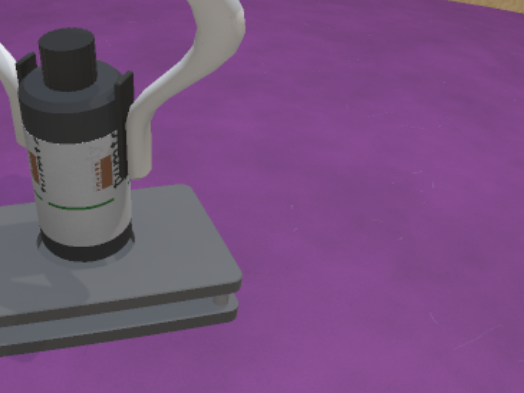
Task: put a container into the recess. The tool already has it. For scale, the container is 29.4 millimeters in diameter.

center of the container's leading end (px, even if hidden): [86, 234]
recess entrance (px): [85, 238]
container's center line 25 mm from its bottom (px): [80, 173]
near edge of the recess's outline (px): [87, 268]
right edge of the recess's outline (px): [134, 236]
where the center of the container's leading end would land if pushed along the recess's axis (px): [87, 240]

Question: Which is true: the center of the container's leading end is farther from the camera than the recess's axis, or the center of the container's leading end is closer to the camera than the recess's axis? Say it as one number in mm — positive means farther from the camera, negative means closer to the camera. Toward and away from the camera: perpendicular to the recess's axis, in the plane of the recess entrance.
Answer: -1

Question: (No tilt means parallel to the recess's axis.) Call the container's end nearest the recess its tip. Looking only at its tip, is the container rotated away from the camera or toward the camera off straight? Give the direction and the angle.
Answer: Away from the camera, 8°

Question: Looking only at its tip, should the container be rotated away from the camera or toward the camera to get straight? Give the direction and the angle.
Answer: Toward the camera, 8°
